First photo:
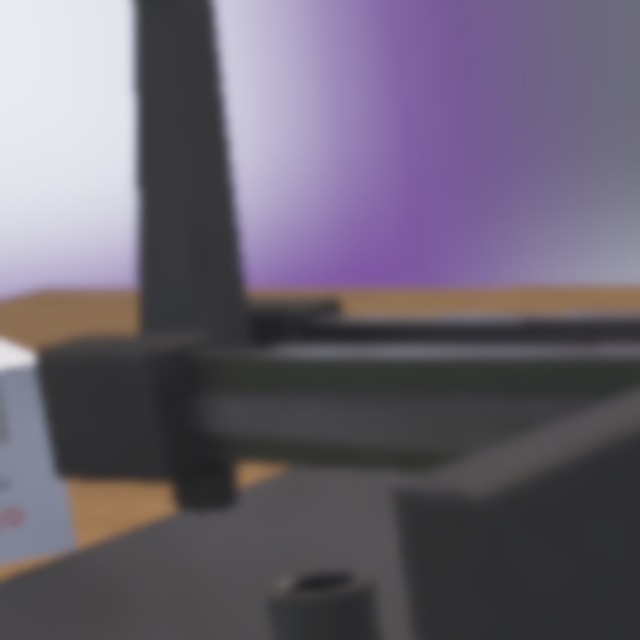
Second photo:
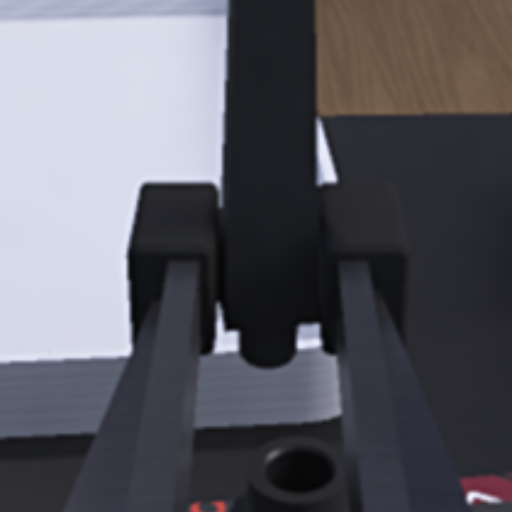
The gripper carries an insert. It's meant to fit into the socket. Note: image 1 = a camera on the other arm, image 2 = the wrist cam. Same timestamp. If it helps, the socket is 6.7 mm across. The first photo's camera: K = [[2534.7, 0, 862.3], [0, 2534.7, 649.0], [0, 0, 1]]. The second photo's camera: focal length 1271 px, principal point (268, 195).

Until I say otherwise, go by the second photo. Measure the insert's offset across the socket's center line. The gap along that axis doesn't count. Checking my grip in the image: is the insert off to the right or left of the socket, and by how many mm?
Left, 3.3 mm
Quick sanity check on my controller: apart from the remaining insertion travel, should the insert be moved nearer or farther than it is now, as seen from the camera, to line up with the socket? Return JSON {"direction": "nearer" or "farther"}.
{"direction": "nearer"}
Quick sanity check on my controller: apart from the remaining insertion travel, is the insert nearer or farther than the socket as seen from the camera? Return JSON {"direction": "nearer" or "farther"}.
{"direction": "farther"}
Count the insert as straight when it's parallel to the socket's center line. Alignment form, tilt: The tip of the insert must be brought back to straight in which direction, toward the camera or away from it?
The tip must be brought back 7° toward the camera.
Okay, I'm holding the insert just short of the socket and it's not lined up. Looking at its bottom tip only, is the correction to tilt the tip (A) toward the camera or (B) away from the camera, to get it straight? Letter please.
A
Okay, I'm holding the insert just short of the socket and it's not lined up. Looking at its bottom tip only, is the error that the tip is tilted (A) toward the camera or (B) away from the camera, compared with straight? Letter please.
B
